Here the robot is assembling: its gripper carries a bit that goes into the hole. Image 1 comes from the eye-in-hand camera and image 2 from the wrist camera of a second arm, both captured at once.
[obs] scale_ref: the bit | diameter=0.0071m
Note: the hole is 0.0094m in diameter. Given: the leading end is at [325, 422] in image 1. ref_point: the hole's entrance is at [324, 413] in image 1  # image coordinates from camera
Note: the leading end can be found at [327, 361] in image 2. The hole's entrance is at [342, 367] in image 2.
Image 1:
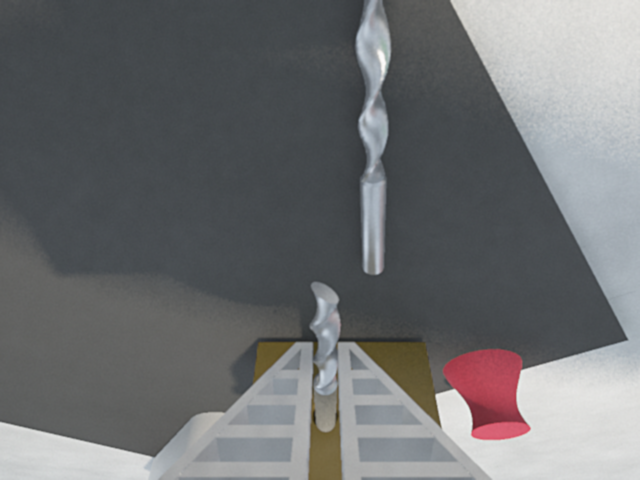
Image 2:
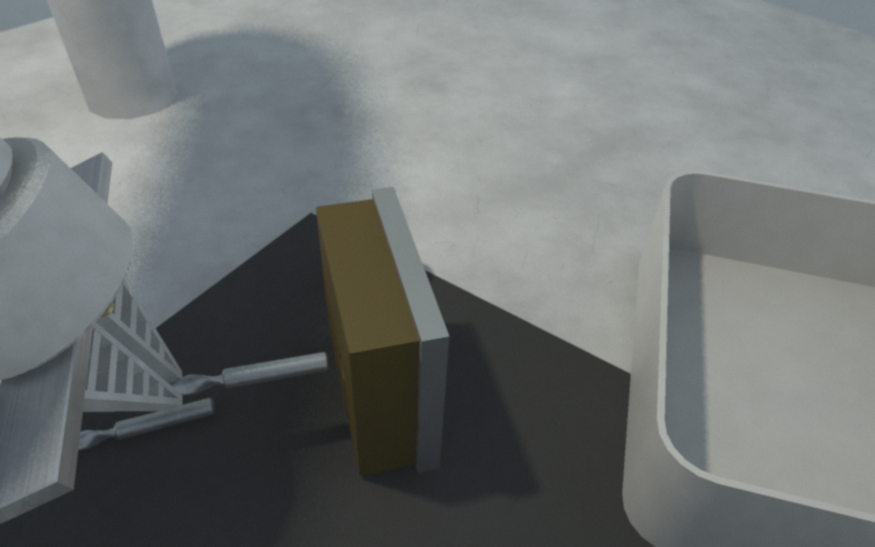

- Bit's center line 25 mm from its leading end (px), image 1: [325, 397]
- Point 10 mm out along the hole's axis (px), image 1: [324, 403]
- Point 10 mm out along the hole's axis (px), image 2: [315, 372]
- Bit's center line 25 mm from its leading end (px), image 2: [259, 372]
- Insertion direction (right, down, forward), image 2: [0.96, -0.16, 0.21]
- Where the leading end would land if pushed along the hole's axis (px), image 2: [341, 358]
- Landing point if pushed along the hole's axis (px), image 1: [325, 426]

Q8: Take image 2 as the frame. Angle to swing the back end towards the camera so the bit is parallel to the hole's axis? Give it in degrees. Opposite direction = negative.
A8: -1

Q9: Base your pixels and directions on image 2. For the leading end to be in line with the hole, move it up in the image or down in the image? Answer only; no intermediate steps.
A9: Down

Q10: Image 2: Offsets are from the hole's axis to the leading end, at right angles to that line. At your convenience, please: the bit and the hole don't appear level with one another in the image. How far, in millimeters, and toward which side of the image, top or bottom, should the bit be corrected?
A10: Toward the bottom, 3.3 mm

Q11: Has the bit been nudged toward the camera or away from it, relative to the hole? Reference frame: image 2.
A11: Toward it

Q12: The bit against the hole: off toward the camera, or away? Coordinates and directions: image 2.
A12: toward the camera

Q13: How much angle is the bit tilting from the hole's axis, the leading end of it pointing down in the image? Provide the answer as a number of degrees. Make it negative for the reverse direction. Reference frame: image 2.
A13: 1

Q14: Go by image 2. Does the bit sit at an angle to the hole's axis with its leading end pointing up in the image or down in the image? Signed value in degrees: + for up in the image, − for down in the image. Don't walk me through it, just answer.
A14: -1
